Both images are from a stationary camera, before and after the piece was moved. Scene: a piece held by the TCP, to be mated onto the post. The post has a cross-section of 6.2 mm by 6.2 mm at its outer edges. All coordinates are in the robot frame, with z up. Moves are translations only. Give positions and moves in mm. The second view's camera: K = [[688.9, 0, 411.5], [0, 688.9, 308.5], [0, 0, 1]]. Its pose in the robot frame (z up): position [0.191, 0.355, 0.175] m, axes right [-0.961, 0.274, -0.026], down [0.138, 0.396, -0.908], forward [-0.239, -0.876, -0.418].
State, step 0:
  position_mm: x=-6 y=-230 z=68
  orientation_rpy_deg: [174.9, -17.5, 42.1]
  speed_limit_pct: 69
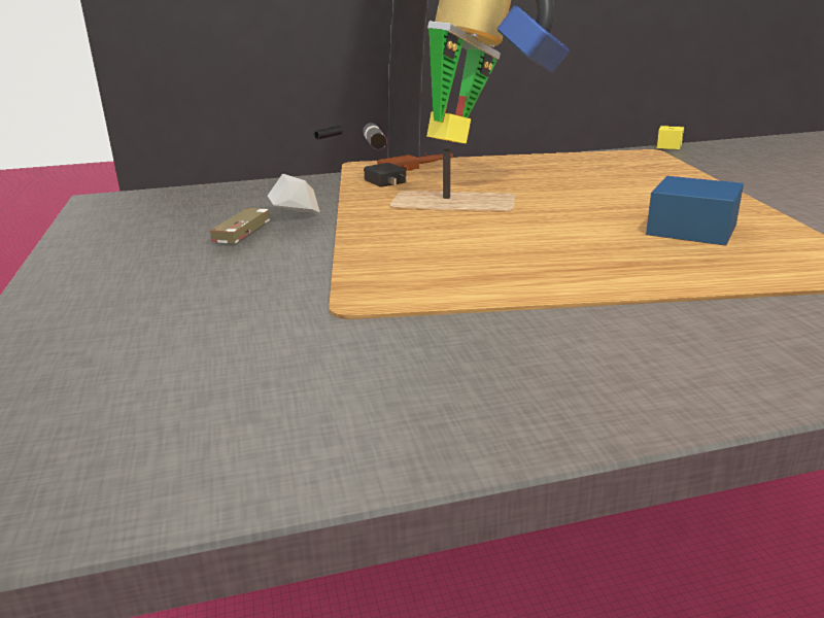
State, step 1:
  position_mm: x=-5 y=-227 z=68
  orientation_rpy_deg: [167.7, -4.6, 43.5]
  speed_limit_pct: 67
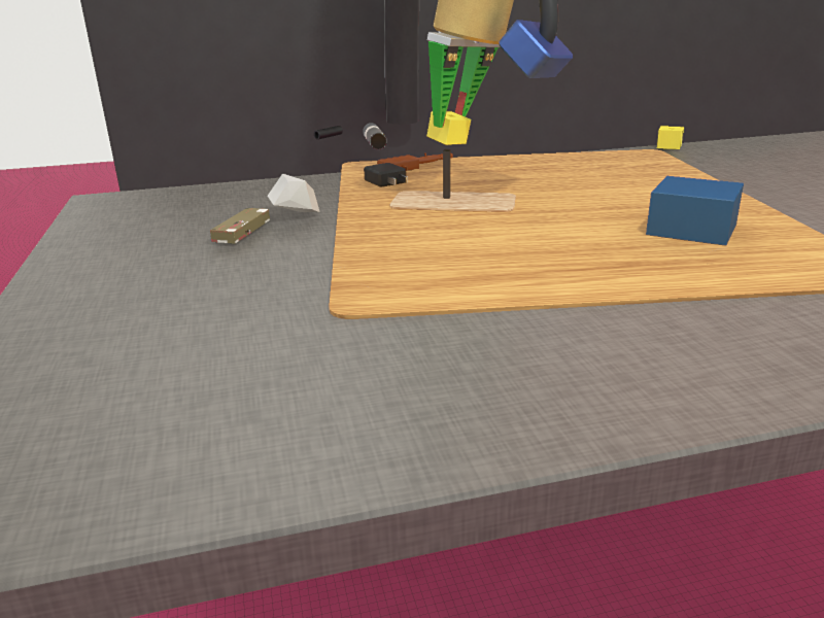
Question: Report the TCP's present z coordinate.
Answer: 68
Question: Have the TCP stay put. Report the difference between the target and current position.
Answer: x=0 y=0 z=0
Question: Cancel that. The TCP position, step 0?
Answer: x=-6 y=-230 z=68
